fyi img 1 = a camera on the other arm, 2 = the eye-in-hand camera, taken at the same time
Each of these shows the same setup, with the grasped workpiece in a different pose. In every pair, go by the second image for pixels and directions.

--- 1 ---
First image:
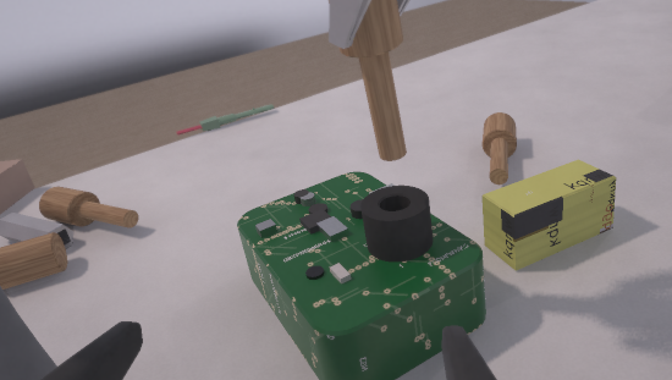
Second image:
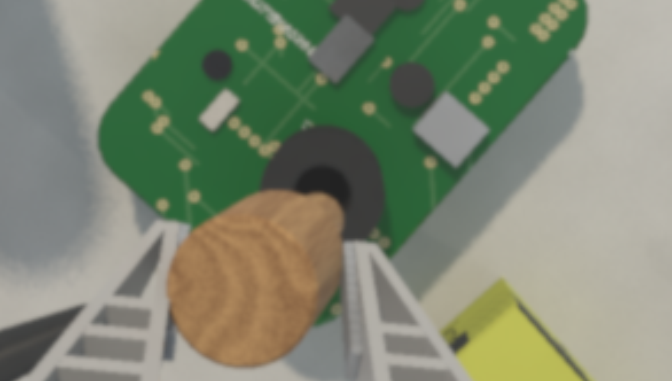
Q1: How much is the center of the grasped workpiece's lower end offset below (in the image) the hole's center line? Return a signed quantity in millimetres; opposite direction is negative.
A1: +1
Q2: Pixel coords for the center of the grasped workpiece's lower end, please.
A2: (317, 219)
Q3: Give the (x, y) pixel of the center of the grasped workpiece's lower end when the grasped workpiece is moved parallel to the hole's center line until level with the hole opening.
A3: (320, 203)
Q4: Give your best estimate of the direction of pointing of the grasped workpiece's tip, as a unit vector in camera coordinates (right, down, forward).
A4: [0.14, -0.01, 0.99]
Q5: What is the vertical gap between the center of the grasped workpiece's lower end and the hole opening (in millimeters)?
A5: 16

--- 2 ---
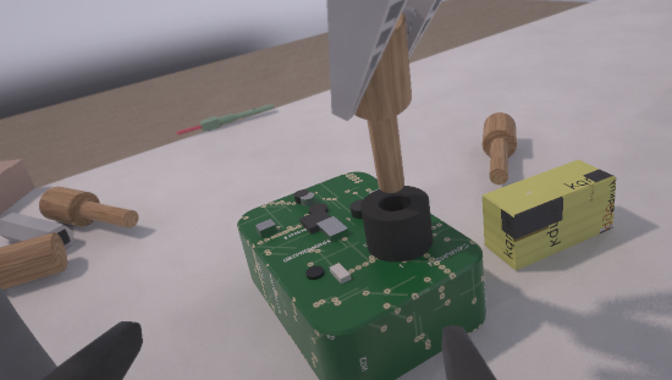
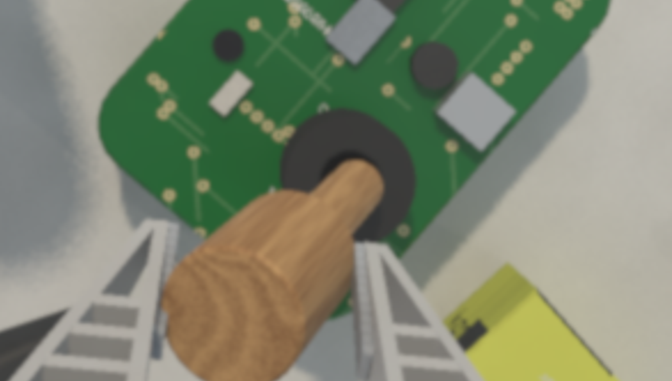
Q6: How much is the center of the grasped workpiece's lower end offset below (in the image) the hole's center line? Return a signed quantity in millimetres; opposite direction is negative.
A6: 0
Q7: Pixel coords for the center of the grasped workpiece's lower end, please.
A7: (357, 186)
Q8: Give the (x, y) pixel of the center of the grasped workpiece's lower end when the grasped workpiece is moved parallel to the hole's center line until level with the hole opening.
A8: (352, 180)
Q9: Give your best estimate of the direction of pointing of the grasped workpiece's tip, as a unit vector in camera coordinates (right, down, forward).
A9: [0.27, -0.16, 0.95]
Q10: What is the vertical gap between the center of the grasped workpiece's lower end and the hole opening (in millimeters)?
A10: 6

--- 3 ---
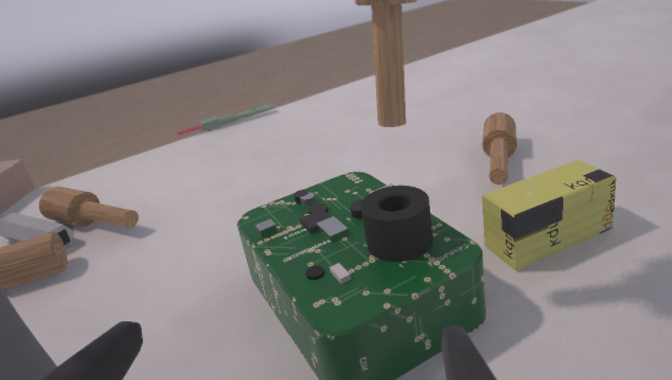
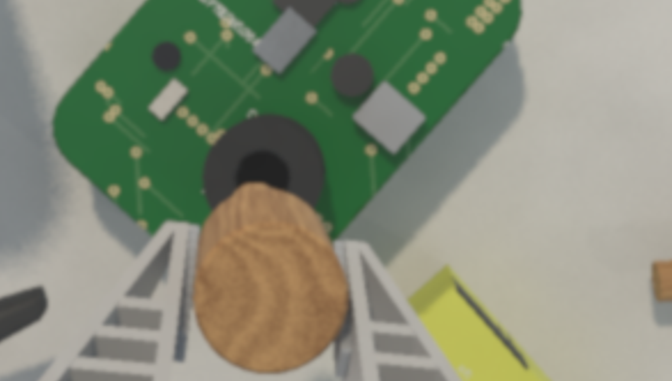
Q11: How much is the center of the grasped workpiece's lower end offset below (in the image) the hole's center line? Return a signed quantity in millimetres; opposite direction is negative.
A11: +2
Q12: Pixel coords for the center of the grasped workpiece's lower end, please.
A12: (254, 209)
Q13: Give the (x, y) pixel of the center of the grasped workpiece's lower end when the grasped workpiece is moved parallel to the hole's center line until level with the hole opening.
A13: (268, 189)
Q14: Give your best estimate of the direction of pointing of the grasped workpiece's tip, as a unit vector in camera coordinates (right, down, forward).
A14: [-0.09, -0.05, 0.99]
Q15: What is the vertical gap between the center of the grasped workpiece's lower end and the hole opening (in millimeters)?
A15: 25

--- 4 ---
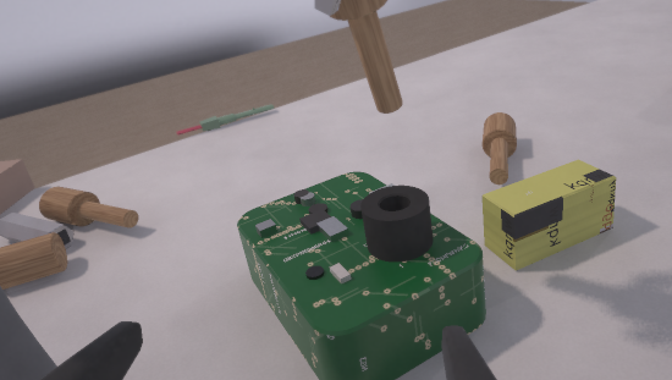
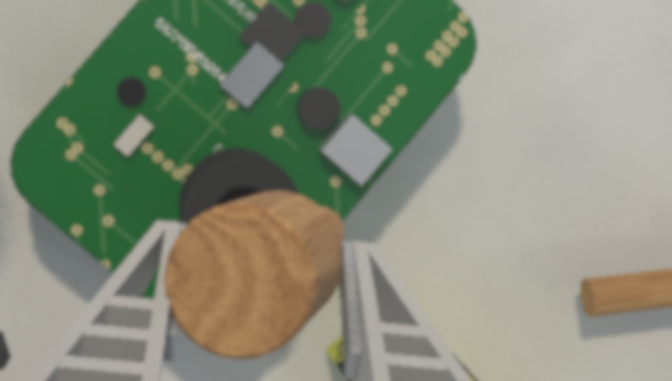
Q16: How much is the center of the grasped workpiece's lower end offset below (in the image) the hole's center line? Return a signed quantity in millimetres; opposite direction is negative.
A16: -1
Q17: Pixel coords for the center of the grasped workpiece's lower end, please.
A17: (318, 232)
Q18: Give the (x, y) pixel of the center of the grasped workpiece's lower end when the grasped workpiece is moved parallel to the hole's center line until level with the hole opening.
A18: (293, 209)
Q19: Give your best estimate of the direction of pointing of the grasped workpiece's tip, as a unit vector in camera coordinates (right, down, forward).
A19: [0.15, 0.05, 0.99]
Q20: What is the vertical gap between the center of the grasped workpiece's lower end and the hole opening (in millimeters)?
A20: 27

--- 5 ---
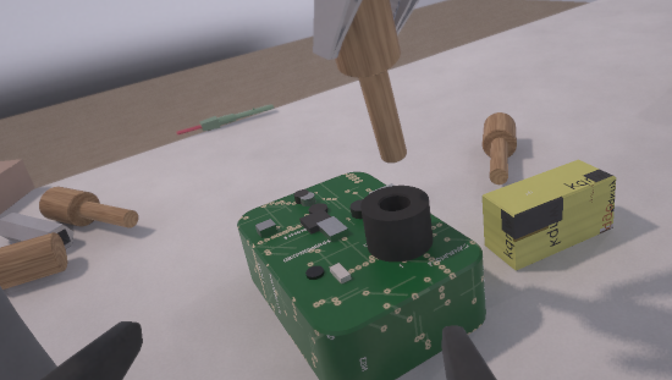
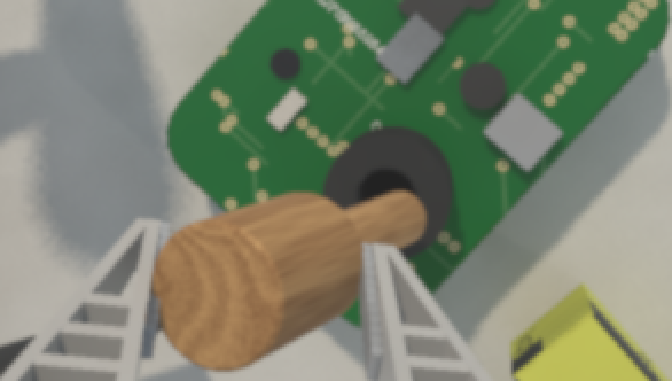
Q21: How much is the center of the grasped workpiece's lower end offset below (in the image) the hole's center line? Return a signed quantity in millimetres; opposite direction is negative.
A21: 0
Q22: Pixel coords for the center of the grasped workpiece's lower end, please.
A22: (401, 217)
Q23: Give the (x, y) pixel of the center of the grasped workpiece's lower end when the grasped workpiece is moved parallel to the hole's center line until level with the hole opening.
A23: (407, 202)
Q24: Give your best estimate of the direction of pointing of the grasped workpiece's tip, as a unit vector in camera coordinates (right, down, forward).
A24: [0.42, -0.04, 0.91]
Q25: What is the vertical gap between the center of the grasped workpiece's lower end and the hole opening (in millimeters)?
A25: 14

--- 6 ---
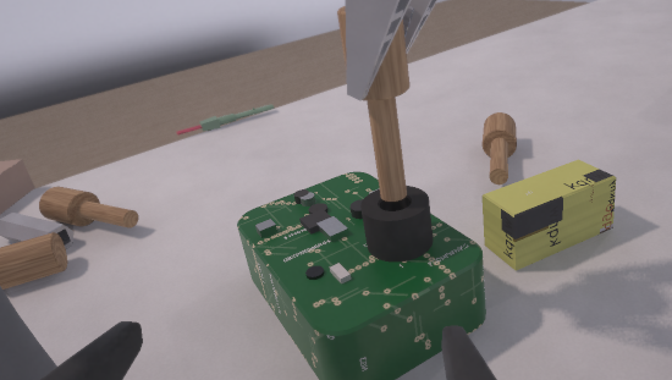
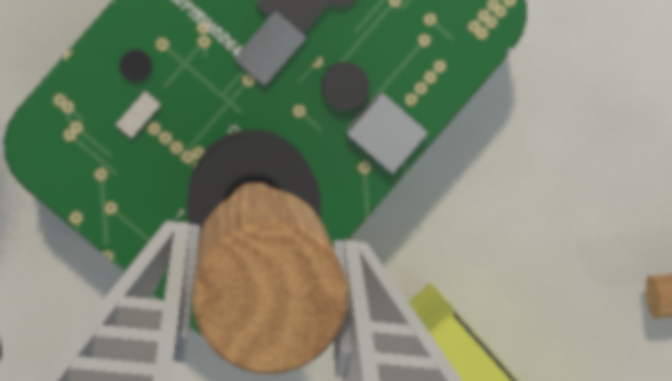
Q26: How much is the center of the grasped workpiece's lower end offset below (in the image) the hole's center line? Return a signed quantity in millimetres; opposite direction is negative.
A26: 0
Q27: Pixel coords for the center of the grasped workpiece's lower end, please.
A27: (254, 209)
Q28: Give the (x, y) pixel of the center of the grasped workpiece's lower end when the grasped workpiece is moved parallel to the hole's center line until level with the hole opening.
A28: (254, 206)
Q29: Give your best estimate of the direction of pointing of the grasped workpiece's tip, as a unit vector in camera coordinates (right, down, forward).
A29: [-0.09, -0.05, 0.99]
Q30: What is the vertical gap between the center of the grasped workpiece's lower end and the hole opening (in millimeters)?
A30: 2
